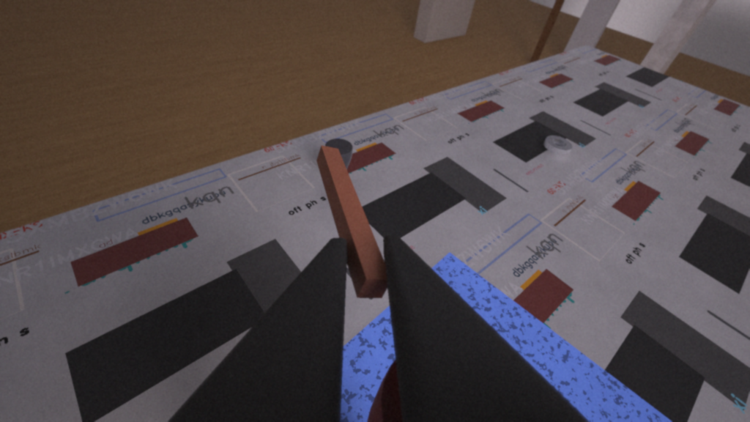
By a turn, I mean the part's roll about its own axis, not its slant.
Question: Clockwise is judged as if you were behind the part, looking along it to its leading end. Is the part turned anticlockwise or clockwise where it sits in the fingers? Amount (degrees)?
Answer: clockwise, 22°

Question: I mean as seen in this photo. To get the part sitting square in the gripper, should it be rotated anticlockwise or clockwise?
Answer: anticlockwise
